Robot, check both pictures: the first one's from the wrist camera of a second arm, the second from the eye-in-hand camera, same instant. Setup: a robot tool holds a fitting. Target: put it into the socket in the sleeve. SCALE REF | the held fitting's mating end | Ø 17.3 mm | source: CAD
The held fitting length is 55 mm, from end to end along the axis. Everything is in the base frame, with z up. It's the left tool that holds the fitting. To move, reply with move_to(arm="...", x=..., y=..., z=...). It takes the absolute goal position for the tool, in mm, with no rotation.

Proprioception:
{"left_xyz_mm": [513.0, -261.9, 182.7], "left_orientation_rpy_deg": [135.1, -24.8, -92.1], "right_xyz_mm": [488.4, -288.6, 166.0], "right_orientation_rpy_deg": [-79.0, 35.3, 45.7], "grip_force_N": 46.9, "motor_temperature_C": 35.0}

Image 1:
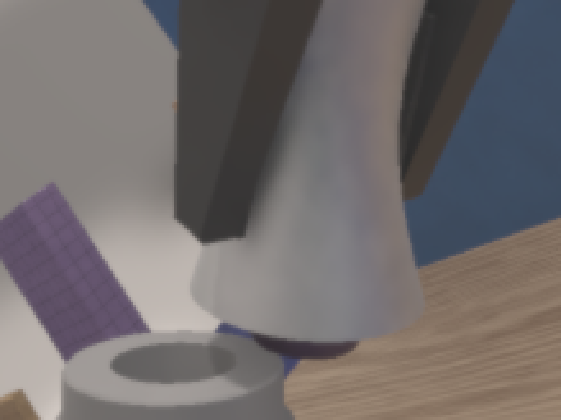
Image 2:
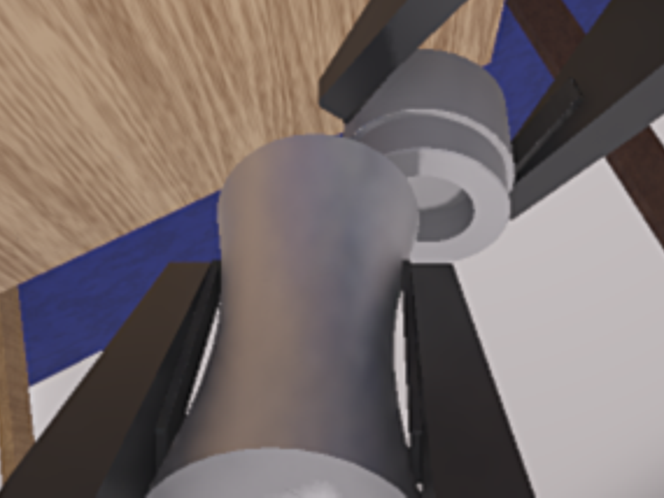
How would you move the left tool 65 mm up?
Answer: move_to(arm="left", x=513.0, y=-261.9, z=247.7)
